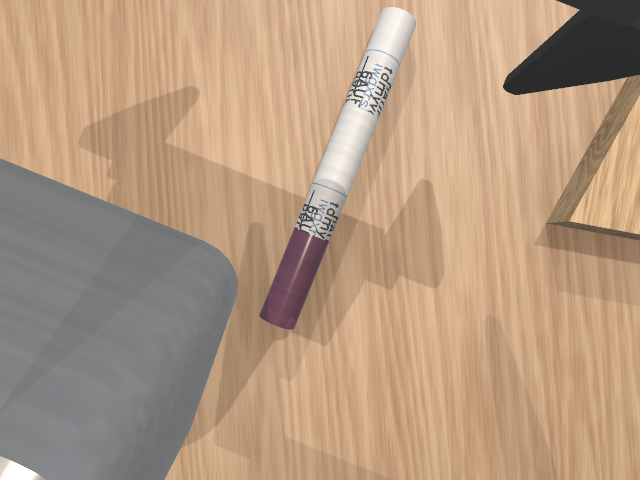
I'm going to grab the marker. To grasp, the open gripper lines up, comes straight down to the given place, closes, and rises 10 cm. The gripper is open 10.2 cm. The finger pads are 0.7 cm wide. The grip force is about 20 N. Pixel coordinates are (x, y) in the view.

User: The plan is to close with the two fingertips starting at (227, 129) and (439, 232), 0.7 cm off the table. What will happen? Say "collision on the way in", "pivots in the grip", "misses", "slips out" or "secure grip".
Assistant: secure grip
